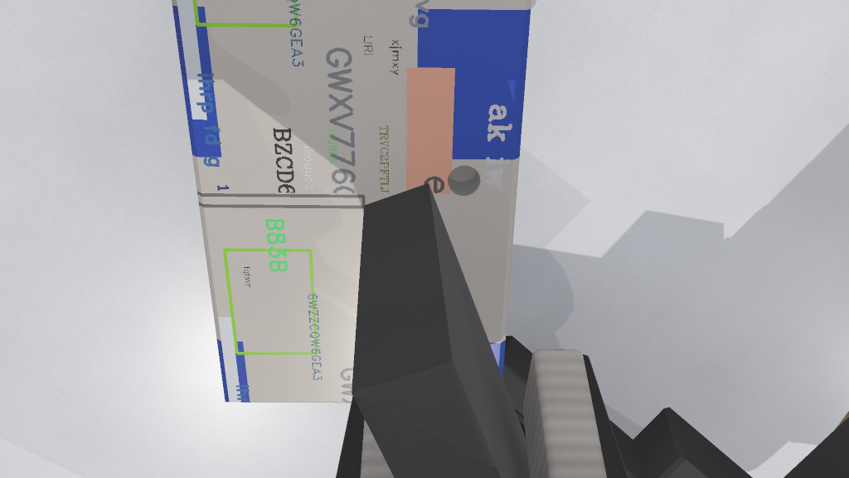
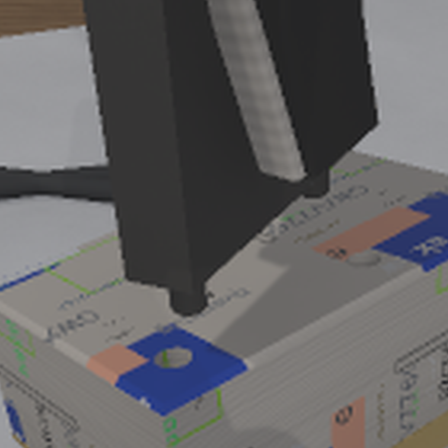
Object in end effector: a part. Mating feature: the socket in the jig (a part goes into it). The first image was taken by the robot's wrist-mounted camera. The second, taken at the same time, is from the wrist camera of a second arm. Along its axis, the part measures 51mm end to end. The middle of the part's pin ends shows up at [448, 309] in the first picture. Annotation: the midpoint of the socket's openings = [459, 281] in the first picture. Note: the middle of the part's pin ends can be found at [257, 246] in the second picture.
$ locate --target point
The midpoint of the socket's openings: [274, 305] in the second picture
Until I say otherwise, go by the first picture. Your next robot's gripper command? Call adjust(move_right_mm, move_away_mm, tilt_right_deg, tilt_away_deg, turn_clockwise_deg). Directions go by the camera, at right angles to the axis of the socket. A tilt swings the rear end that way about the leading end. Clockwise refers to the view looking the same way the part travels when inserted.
adjust(2.4, -0.1, -2, 0, 20)
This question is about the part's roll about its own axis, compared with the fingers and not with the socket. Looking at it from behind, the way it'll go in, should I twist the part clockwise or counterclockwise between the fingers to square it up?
clockwise
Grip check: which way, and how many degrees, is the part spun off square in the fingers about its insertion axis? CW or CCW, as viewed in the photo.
CCW 20°
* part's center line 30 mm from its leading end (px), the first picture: [465, 428]
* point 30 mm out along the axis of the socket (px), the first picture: [471, 383]
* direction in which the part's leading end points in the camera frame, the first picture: [-0.04, -0.45, 0.89]
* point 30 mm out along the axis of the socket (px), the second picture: [260, 106]
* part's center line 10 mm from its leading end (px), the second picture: [253, 181]
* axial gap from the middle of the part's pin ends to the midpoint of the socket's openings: 9 mm
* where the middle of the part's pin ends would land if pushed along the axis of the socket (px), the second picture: [261, 302]
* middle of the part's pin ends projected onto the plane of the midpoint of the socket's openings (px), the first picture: [446, 282]
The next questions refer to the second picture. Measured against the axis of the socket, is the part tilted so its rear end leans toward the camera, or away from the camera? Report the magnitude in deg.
toward, 1 degree
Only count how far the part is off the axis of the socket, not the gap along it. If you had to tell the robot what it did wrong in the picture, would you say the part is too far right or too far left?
I'd say it's too far left.
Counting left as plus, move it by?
-2 mm
